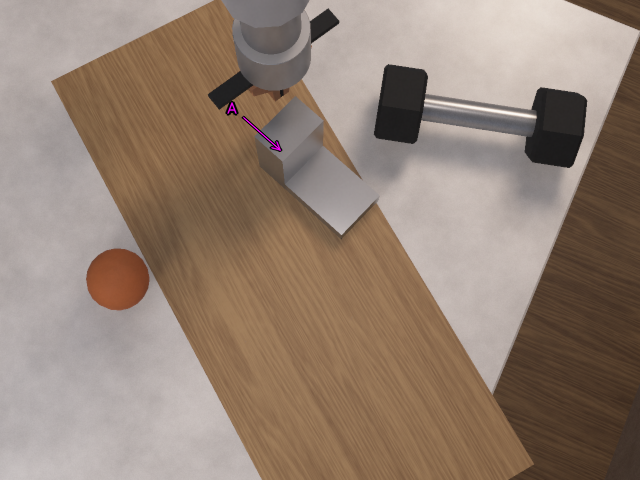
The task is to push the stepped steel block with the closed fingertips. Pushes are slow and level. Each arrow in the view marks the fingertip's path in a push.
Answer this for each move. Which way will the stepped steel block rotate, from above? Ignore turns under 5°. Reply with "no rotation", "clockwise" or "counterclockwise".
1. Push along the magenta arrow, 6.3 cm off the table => counterclockwise
